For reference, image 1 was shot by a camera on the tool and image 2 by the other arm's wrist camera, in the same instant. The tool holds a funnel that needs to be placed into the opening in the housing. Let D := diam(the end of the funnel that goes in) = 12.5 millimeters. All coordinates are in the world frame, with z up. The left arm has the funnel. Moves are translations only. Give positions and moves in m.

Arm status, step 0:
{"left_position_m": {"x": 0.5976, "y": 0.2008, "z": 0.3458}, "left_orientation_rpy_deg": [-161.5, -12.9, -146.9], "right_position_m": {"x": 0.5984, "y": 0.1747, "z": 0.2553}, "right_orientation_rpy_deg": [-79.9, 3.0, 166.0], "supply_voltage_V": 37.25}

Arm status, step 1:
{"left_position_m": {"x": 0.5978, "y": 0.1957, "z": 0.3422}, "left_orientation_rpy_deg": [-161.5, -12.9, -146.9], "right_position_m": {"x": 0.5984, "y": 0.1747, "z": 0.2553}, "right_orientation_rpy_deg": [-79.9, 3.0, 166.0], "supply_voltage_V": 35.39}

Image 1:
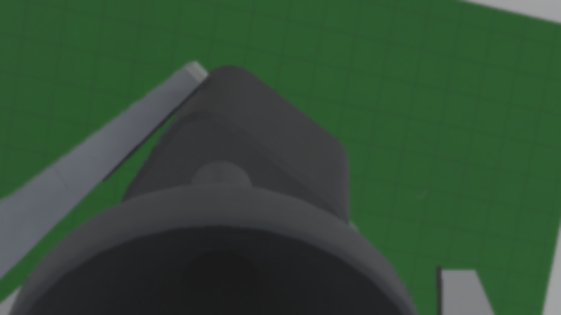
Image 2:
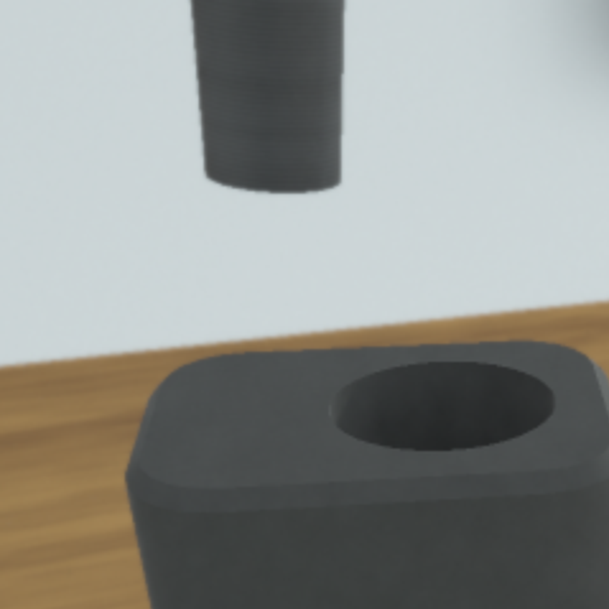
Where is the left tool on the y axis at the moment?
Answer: 0.1957 m

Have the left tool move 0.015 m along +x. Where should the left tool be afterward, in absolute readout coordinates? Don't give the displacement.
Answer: {"x": 0.6128, "y": 0.1957, "z": 0.3422}
